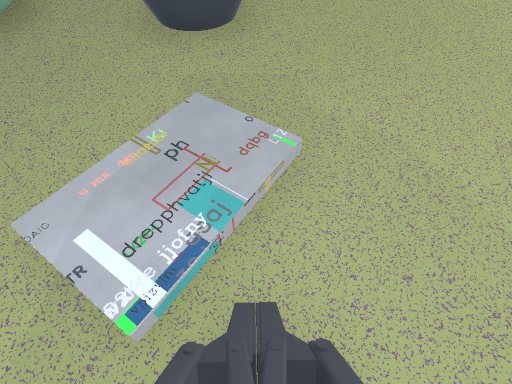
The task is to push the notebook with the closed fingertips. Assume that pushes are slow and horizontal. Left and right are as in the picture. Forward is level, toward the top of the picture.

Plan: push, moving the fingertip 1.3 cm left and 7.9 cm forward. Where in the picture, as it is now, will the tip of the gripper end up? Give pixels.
(233, 176)

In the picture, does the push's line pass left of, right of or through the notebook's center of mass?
Right of it

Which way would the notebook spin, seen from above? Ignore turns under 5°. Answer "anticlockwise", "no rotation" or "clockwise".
anticlockwise

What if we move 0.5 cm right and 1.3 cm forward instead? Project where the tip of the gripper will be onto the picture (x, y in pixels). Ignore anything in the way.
(266, 284)
